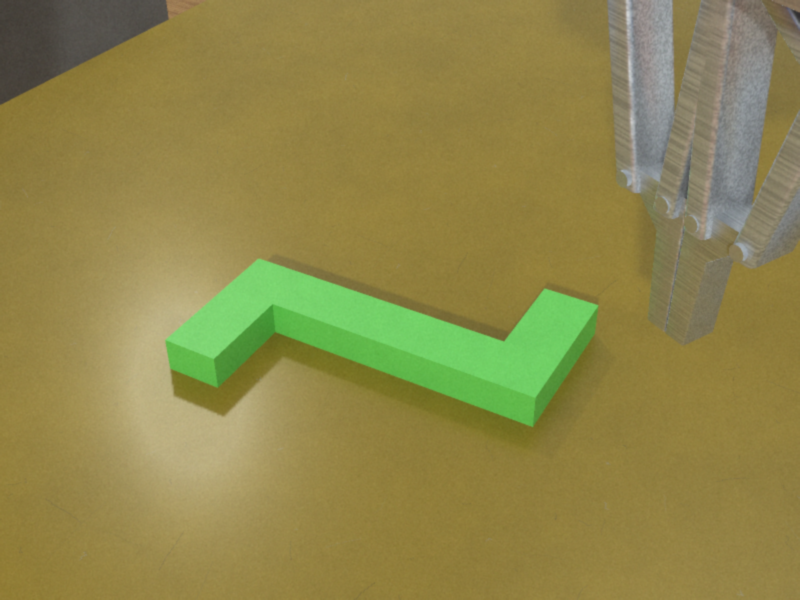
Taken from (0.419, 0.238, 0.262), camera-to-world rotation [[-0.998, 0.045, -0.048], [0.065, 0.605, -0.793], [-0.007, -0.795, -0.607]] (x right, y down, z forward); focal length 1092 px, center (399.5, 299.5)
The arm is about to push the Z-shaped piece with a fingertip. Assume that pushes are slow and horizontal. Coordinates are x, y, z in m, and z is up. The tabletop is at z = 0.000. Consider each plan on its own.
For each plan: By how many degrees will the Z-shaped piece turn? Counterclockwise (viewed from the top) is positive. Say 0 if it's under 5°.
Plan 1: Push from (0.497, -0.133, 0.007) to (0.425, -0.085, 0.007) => 0
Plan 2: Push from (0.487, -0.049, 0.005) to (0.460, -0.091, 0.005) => -20
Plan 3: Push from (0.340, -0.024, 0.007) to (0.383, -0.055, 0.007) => 0
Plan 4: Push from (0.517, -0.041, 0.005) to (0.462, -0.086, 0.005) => -12
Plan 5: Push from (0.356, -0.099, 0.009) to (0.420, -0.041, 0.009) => -36
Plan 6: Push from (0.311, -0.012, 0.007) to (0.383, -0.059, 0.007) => 0
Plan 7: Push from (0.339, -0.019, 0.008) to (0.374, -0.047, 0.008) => 0
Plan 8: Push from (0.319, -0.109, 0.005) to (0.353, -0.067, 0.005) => -15
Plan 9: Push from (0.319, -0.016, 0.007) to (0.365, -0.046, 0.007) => 0
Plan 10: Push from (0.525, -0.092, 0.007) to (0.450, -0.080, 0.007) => 0
